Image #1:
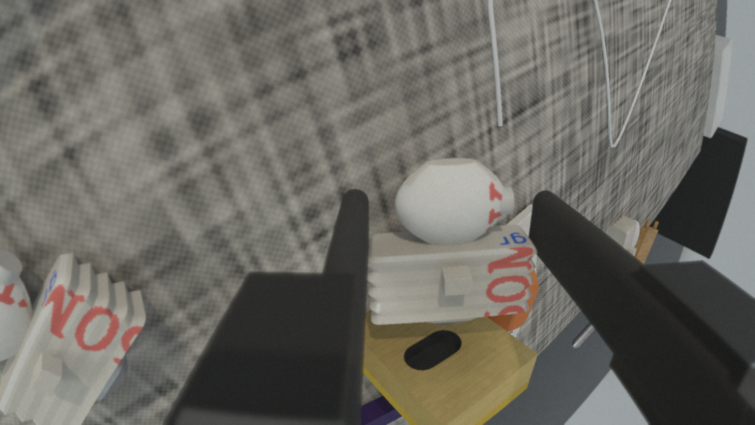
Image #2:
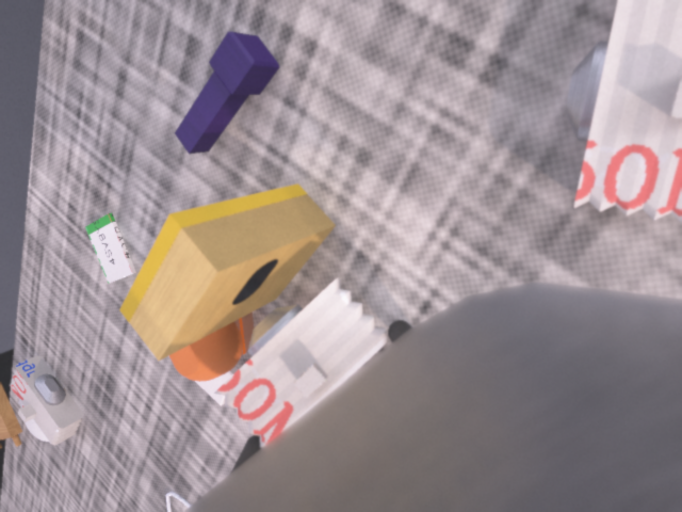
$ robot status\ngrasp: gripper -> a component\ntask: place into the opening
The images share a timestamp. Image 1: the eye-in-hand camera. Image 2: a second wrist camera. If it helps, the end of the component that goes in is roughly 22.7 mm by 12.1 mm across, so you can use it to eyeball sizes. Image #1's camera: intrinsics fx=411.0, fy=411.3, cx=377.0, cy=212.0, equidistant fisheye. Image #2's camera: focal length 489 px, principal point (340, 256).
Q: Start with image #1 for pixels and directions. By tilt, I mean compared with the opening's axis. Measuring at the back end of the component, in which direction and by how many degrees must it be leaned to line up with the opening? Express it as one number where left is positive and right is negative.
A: -2°
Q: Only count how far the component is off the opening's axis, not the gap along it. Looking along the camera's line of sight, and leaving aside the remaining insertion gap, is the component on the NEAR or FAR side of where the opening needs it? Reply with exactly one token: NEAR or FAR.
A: FAR
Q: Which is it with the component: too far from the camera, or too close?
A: Too far from the camera, 5.3 mm.
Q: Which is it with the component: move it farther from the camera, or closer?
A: Move it closer to the camera, 5.3 mm.
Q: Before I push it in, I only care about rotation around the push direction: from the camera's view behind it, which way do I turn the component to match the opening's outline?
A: Counterclockwise
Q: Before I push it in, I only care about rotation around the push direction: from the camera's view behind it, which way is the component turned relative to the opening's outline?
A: Clockwise
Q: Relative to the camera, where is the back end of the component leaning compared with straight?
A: Away from the camera
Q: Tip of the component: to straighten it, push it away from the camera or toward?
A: Away
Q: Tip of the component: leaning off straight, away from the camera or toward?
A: Toward
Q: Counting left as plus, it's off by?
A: -5.0 mm
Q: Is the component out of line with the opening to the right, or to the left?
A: right
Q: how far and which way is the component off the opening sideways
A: 5.0 mm right
